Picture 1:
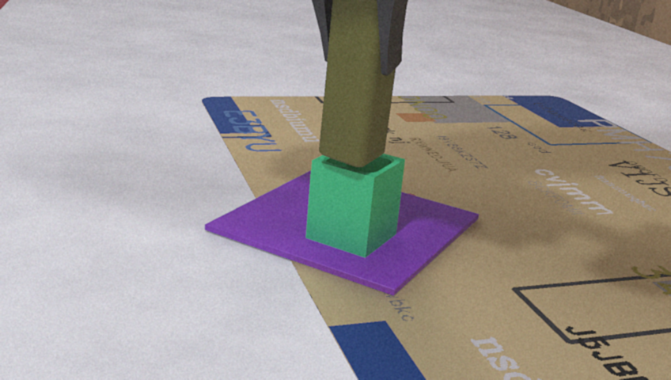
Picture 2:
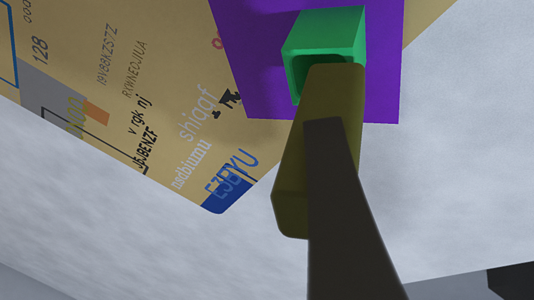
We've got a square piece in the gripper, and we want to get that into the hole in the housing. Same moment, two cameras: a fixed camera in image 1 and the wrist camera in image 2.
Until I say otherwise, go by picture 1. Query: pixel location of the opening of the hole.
(359,159)
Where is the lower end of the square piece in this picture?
(351,153)
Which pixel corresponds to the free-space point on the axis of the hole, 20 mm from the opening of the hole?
(363,115)
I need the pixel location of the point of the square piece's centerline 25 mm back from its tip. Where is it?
(358,98)
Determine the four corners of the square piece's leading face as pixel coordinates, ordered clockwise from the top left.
(318,153), (343,139), (384,153), (360,168)
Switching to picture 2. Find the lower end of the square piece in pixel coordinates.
(337,85)
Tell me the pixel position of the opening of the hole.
(319,79)
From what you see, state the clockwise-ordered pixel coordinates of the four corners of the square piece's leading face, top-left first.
(311,64), (362,63), (362,105), (315,104)
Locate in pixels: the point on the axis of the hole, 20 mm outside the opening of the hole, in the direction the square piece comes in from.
(309,108)
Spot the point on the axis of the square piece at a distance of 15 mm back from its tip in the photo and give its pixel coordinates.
(333,106)
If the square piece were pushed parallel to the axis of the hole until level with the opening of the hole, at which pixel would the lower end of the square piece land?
(339,78)
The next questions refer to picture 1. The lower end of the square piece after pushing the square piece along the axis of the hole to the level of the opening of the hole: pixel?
(350,165)
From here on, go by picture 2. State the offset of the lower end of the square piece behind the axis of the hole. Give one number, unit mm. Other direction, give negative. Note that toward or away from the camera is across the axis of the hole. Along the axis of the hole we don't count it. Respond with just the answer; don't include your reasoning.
-3.5
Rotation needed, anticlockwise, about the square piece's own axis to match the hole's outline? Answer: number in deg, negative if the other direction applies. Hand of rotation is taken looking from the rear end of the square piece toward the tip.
2
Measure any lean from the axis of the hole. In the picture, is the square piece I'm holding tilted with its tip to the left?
Yes
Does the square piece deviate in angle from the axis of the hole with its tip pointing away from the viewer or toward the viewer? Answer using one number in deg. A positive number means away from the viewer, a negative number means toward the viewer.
4
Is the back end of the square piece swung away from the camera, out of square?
No
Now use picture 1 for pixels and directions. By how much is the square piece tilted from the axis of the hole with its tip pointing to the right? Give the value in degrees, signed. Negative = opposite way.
-1
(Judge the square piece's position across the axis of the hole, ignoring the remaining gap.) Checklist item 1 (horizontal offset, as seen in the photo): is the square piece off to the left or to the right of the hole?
Left
